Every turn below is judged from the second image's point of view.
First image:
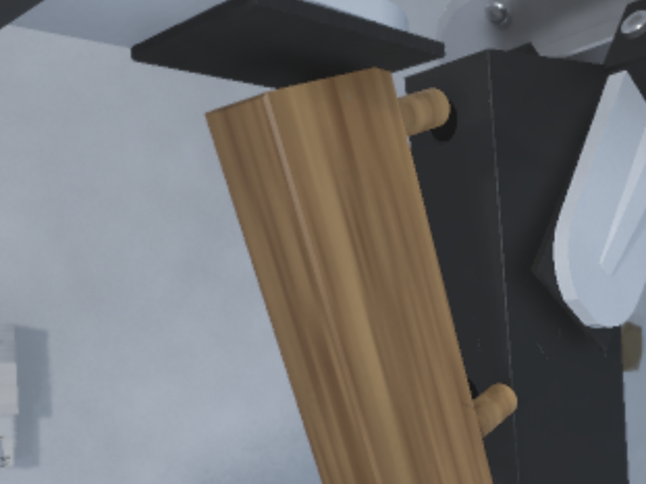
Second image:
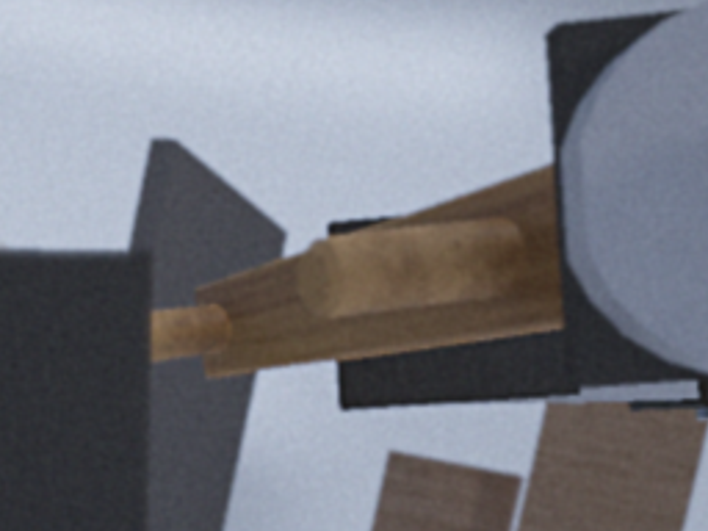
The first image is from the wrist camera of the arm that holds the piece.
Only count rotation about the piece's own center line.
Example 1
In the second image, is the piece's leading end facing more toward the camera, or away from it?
toward
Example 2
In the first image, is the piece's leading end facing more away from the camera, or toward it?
away
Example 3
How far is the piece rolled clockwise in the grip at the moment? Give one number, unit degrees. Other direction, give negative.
+2
